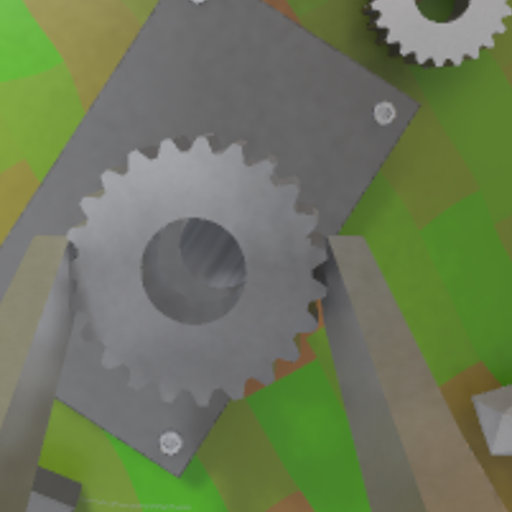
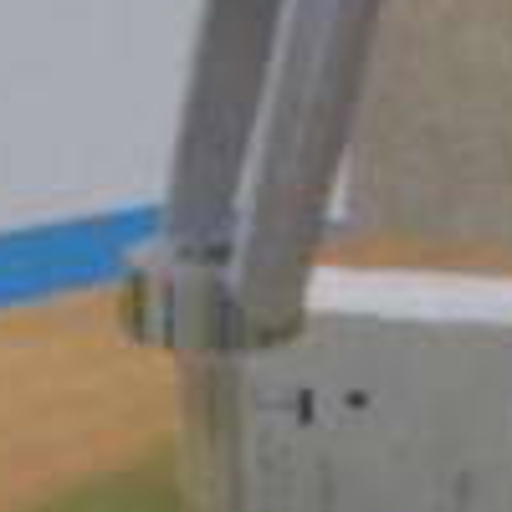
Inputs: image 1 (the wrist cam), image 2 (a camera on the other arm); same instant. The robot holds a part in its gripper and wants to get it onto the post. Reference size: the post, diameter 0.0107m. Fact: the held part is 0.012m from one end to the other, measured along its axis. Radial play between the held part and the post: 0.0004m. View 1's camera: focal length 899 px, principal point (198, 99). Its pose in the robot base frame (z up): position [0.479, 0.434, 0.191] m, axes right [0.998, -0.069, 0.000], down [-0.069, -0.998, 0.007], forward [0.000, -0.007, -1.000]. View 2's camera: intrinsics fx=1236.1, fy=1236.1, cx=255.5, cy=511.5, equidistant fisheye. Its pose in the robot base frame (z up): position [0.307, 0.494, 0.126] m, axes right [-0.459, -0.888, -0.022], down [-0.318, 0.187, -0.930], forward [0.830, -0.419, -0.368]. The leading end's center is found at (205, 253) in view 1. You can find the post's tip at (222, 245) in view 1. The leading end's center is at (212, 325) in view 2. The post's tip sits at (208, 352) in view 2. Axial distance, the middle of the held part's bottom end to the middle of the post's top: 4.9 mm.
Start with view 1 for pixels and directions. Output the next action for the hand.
Tilt the part's tail end 7° right, pivoting on its leading end. Shift the part 2 mm right. Then guide it straight on.
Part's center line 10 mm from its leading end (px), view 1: (195, 268)
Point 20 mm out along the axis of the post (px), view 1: (227, 277)
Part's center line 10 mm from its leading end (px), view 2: (212, 263)
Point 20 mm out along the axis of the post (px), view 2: (204, 227)
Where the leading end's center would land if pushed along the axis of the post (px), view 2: (213, 355)
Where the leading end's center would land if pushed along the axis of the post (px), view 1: (204, 246)

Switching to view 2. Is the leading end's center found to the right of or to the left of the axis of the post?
Right

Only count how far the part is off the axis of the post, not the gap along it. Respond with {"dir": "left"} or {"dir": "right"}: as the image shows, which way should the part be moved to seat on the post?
{"dir": "left"}
